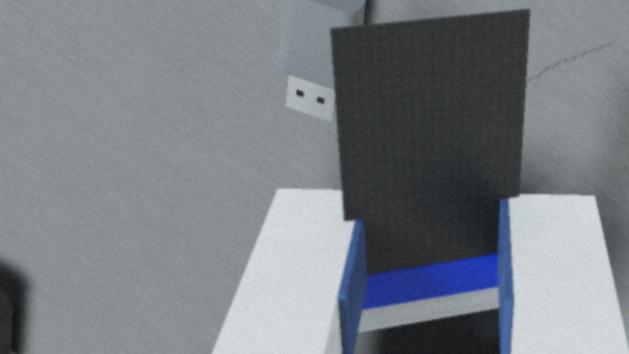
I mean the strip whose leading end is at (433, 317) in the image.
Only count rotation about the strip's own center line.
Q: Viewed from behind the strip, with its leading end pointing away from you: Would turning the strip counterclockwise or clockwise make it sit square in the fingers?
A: clockwise
